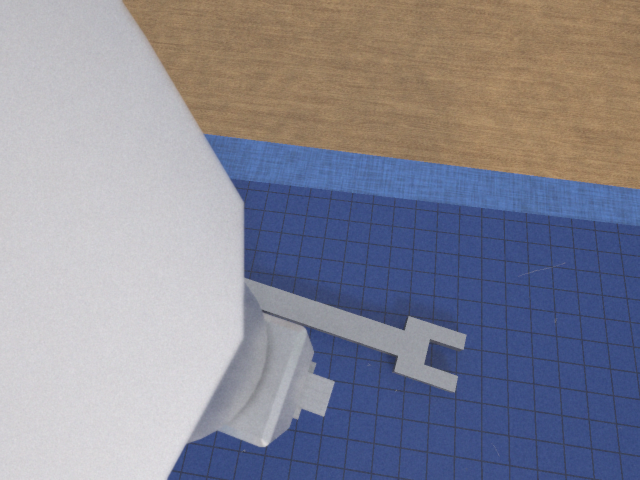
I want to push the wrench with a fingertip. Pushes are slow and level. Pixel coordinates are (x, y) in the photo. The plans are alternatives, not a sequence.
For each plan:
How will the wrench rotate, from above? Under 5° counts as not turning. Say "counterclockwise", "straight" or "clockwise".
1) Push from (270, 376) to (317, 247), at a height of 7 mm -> clockwise
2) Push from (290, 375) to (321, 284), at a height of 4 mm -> clockwise
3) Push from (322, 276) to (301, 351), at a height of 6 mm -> counterclockwise
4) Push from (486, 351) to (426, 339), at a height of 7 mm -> straight
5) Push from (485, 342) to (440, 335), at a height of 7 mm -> straight
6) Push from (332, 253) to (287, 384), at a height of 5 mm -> counterclockwise
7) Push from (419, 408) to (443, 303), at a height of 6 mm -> counterclockwise
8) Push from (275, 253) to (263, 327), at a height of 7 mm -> counterclockwise
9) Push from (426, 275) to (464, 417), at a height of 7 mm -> clockwise
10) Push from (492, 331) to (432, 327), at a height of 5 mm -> straight
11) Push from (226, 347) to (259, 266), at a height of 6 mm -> clockwise
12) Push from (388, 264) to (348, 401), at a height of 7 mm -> clockwise
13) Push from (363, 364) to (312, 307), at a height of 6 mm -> straight
